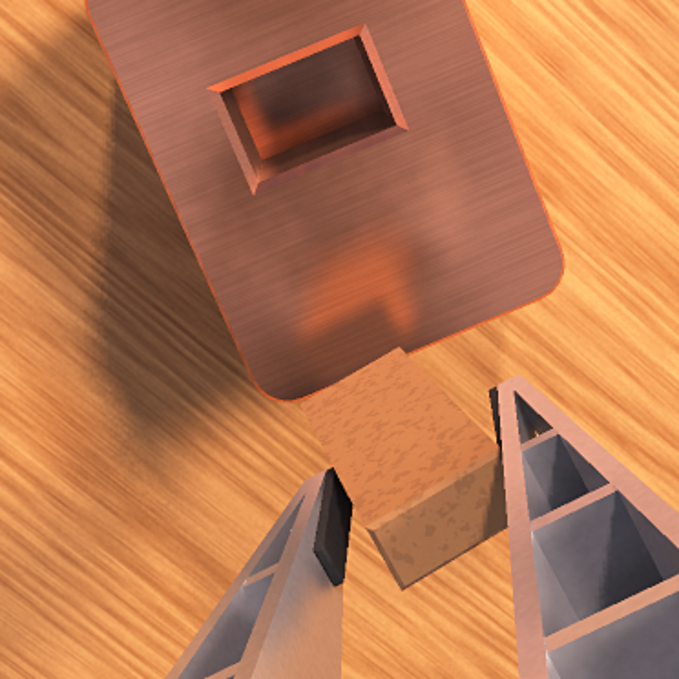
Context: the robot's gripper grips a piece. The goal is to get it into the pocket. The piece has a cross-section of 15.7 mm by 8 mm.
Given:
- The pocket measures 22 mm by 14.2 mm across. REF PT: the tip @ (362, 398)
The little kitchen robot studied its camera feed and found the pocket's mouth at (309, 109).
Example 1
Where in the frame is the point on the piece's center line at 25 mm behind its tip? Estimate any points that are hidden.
(398, 447)
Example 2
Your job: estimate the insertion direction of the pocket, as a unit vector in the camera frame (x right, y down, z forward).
[-0.11, -0.17, 0.98]
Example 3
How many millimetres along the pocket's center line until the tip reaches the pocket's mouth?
Hard to tell from nearly end-on: roughly 12 to 33 mm. A look from the side would help.
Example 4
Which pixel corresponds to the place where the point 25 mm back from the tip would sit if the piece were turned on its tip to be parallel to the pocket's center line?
(374, 457)
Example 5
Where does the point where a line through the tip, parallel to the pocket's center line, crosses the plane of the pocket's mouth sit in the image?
(356, 367)
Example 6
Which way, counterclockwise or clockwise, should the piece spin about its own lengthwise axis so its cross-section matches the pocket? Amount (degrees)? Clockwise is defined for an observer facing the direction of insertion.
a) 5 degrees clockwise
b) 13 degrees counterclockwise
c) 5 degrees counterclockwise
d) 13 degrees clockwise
a
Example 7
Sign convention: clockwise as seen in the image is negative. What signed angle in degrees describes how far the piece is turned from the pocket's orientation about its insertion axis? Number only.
5
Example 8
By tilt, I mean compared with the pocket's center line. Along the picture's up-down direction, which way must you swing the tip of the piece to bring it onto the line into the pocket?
Upward
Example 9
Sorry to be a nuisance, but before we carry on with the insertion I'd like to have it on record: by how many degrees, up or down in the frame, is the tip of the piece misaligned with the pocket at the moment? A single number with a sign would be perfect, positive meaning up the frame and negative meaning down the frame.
-3°
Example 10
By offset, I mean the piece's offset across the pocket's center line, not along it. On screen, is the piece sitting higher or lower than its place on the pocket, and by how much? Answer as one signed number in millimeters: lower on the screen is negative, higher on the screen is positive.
-38.7 mm
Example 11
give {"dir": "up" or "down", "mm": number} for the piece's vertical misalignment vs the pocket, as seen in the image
{"dir": "down", "mm": 38.7}
